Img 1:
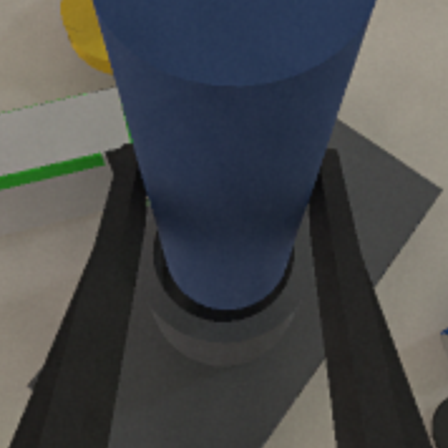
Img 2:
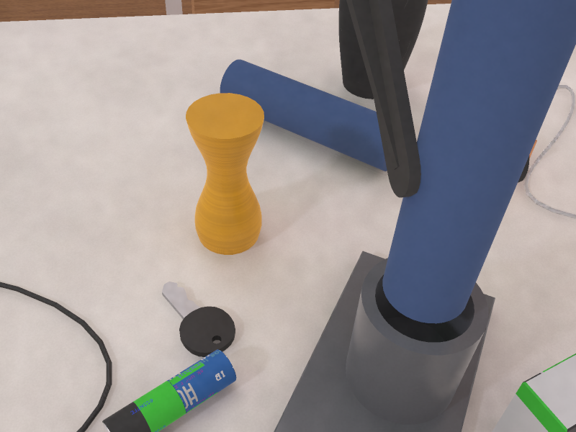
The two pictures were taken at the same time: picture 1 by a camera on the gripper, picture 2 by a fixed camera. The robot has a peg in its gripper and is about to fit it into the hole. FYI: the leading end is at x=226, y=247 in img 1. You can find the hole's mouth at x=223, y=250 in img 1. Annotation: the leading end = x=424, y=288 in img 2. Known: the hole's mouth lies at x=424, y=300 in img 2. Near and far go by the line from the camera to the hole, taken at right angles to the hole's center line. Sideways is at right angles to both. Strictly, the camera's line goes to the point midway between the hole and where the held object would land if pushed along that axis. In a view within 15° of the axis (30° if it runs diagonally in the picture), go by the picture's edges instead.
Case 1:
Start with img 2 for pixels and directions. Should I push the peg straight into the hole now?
Yes. It's lined up and straight, so guide it straight in.
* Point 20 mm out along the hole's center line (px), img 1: x=223, y=226
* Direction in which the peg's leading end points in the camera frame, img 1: [0.01, 0.38, 0.93]
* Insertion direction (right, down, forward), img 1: [0.01, 0.38, 0.93]
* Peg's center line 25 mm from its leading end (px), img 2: x=441, y=237
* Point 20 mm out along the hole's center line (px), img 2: x=437, y=262
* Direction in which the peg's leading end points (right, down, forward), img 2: [-0.05, 0.71, 0.70]
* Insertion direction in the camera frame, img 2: [-0.05, 0.71, 0.70]
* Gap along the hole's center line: 0.0059 m
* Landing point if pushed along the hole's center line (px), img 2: x=421, y=298
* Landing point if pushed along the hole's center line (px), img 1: x=226, y=254
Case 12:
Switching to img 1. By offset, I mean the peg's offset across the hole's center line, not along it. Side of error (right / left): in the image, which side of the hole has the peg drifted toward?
Right
